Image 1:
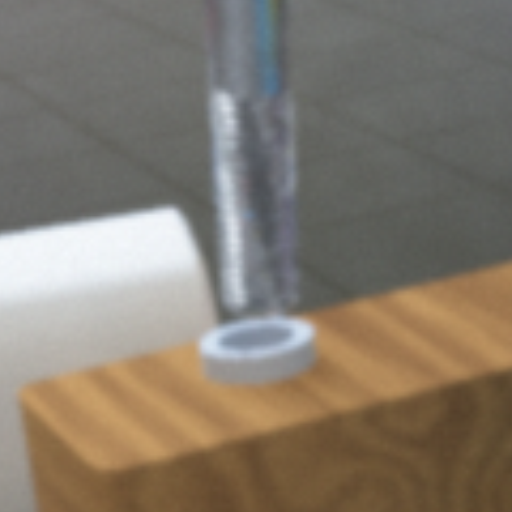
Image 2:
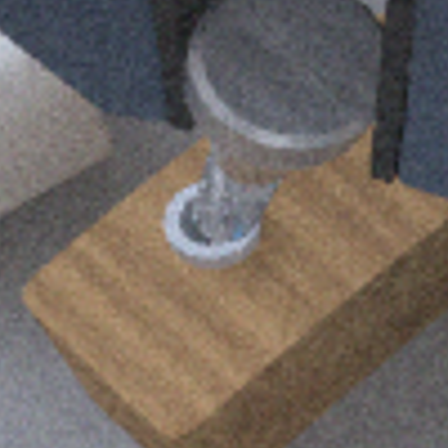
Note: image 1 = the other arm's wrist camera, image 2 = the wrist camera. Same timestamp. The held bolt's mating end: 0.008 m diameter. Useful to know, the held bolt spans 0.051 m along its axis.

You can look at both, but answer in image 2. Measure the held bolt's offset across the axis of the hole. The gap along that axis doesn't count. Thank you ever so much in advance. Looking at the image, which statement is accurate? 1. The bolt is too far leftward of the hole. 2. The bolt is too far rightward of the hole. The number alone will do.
2
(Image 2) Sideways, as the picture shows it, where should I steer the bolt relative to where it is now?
Further left
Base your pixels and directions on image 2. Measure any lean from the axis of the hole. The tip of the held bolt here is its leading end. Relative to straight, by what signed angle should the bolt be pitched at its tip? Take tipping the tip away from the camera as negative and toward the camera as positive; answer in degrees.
+19°
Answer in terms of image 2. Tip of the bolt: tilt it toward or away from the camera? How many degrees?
Toward, 19°
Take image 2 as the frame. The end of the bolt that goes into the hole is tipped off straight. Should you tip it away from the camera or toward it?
toward
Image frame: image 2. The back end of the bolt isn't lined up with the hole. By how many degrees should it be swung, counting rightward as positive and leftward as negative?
-8°
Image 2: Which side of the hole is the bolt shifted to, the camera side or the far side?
The camera side, 3 mm.
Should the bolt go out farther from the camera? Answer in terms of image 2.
Yes
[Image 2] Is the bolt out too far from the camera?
No
